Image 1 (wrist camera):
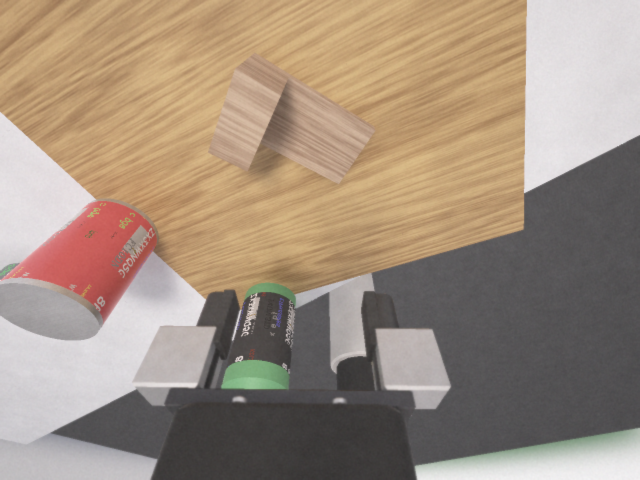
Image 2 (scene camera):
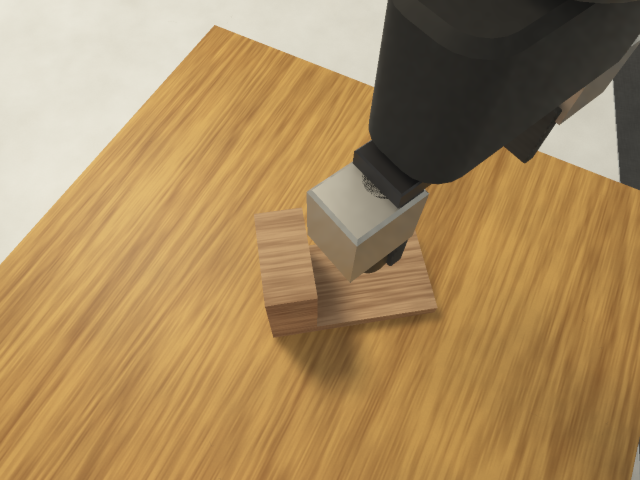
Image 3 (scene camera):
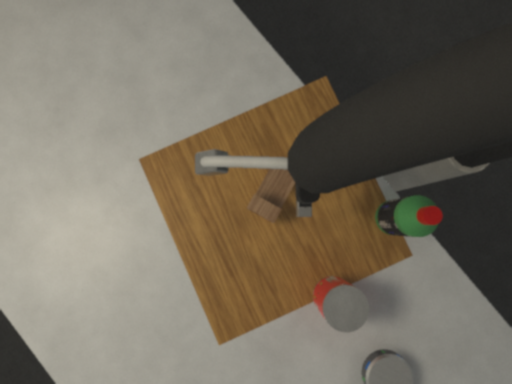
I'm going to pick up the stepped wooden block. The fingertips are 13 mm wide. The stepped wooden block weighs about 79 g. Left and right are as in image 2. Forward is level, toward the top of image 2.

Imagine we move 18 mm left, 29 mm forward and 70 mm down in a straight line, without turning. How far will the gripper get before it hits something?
All the way
